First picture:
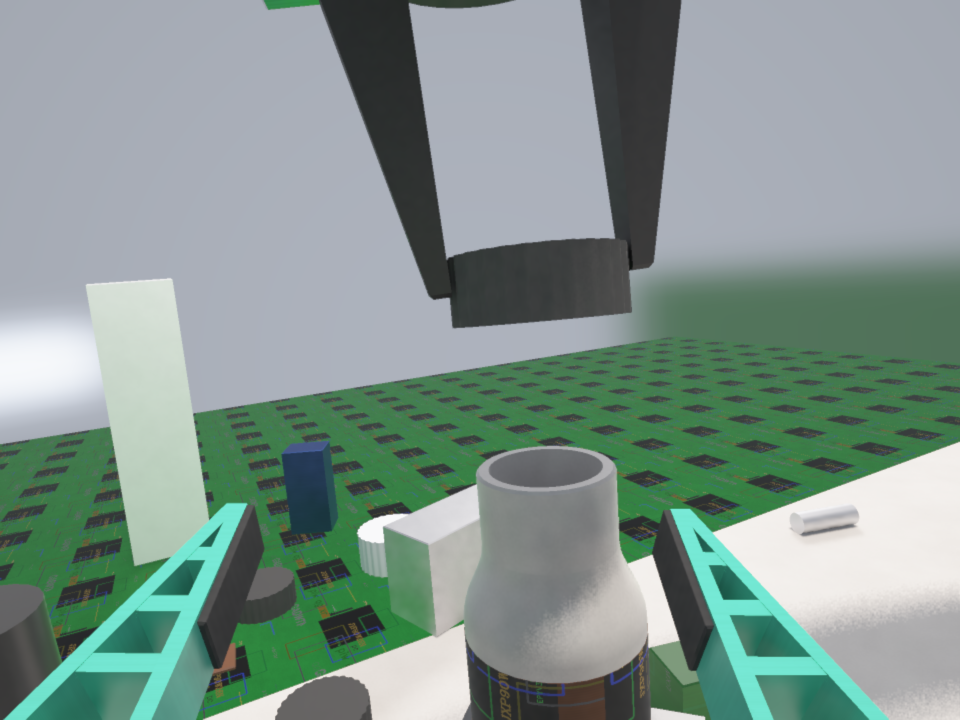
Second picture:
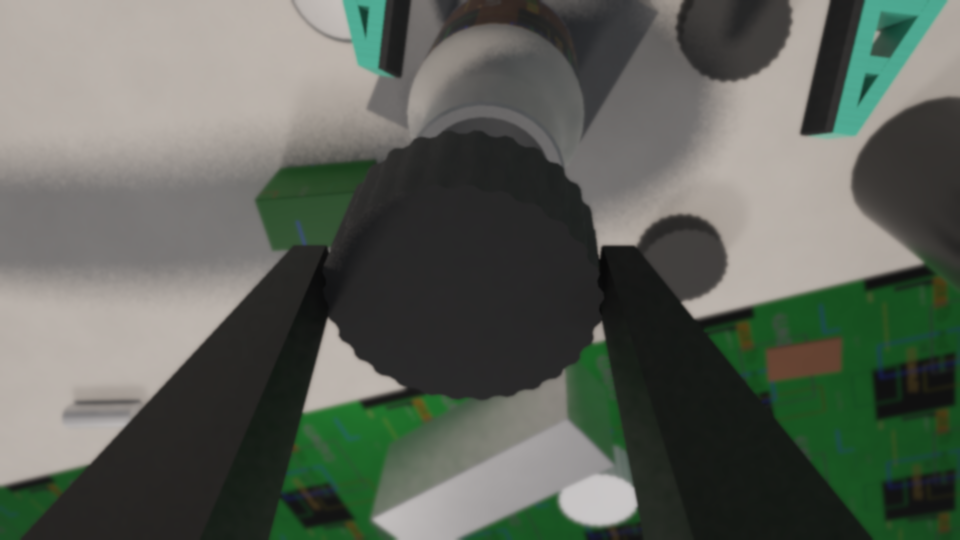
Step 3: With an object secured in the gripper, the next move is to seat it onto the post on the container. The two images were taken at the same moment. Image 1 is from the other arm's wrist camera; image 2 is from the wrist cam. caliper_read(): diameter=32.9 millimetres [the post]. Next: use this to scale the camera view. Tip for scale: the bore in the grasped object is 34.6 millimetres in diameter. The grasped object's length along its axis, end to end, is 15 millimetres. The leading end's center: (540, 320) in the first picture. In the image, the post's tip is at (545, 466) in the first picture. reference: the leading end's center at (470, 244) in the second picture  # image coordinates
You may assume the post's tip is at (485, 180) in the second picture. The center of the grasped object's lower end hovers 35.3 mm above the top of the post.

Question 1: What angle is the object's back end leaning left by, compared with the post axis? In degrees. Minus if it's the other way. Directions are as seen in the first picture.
1.3

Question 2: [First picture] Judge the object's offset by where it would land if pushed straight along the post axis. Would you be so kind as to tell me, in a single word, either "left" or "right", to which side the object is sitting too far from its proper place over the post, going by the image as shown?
right

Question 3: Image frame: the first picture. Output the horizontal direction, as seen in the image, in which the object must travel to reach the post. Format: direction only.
left

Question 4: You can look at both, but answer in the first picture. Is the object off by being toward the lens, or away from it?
Toward the lens, 5 mm.

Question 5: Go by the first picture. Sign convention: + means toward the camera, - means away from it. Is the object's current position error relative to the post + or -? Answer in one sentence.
The error is +.

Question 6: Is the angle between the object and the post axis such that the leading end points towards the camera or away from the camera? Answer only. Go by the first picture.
towards

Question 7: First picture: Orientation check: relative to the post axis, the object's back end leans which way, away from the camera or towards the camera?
away

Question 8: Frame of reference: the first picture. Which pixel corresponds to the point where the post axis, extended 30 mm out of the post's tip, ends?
(537, 341)

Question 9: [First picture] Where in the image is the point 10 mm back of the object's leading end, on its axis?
(537, 274)

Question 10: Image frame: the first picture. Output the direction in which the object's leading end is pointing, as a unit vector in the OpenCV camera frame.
[0.09, 0.99, 0.07]

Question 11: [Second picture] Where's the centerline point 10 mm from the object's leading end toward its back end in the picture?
(464, 284)

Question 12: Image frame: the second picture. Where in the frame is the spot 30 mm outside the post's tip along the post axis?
(473, 256)

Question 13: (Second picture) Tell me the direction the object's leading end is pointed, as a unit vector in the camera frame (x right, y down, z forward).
[0.06, -0.61, 0.79]

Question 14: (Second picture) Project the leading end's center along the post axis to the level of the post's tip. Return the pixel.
(485, 155)

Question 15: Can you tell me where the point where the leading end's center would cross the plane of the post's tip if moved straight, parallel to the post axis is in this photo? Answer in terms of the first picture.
(549, 474)

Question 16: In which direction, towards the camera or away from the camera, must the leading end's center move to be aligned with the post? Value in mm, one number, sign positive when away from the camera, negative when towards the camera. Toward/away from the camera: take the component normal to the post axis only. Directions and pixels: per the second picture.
5

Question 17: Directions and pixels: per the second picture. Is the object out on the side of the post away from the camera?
No
